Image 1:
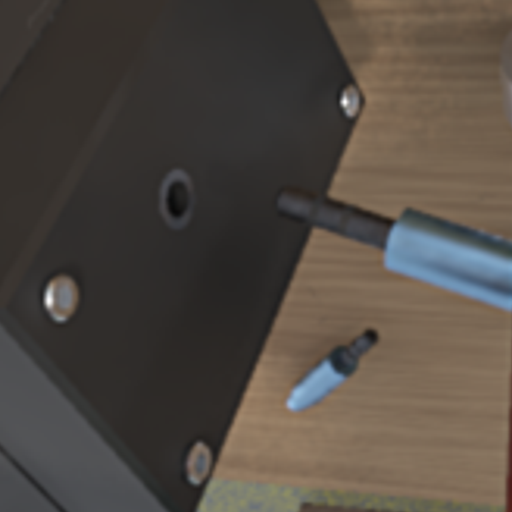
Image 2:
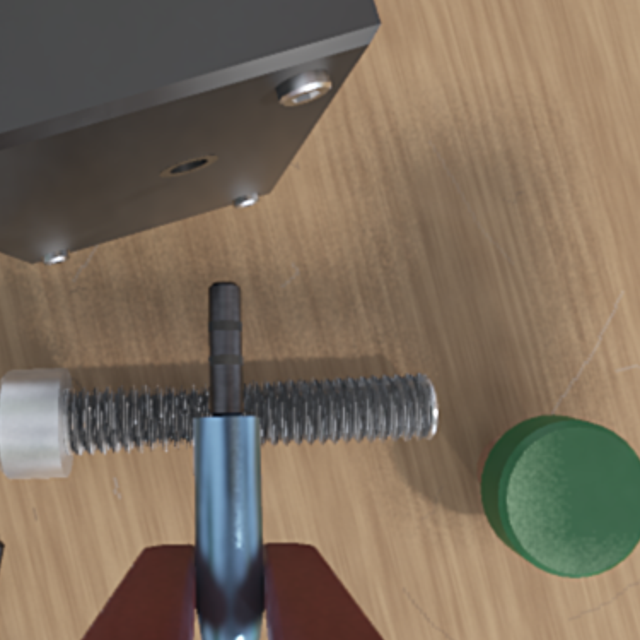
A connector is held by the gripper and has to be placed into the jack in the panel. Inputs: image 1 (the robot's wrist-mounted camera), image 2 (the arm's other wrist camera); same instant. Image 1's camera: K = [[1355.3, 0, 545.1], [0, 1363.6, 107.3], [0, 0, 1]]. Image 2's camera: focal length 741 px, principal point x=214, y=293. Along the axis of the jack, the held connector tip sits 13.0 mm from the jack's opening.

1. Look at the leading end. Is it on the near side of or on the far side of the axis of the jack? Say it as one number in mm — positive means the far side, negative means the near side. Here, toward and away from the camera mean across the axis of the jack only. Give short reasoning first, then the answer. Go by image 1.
Image 1: leading end at x=281, y=198, jack at x=177, y=199
Image 2: leading end at x=224, y=283, jack at x=188, y=166
Let g be the gap along the axis, d the offset away from image 1's camera, and s the offset downward in image 1
s ≈ 0.0 mm
In image 1 it looks 10.7 mm out along the axis: 0.82 g + 0.57 d = 10.7
In image 2 it looks 0.0 mm across the axis (right is positive): -0.8 d - 0.6 s = 0.0
Solving: g = 13.0 mm, d = 0.0 mm
Answer: 0.0

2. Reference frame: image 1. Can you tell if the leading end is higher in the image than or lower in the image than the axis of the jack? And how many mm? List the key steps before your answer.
Leading end at x=281, y=198, jack at x=177, y=199
Gap along the axis ≈ 13.0 mm
Pushed straight in, it lands at x=177, y=199
Its miss has a component of 0.0 px toward the bottom of the picture
Scale that way ≈ 9.16 px/mm
Offset = 0.0 / 9.16 = 0.0 mm
Answer: 0.0 mm

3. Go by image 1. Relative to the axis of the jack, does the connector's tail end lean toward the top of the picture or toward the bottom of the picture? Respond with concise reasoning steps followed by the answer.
Leading end at x=281, y=198
20 mm back along its center line: x=452, y=256
If it were straight, that would be at x=453, y=196
The difference has a component of 59.9 px toward the bottom of the picture
At about 9.83 px/mm, that's 59.9 / 9.83 = 6.1 mm
Its tail end leans asin(6.1 / 20) = 18° that way, so its leading end points toward the top of the picture
Answer: down

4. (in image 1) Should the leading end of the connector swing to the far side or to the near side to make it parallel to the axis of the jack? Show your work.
If it were straight, the connector would be seen about 60° from end-on
It's seen about 67° from end-on
Its tail end leans 67 - 60 = 7° to the far side, so its leading end points to the near side
Answer: far side

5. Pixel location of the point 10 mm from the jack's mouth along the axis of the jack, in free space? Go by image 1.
x=256, y=198

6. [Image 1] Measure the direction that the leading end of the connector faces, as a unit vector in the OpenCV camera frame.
[-0.93, -0.28, 0.23]

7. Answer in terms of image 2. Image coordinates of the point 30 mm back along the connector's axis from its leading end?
x=229, y=584

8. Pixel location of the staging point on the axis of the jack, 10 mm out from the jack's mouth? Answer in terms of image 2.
x=216, y=256

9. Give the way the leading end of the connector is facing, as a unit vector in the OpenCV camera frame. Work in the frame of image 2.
[-0.02, -0.98, 0.20]

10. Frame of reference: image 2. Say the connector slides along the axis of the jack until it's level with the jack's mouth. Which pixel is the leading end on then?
x=188, y=166
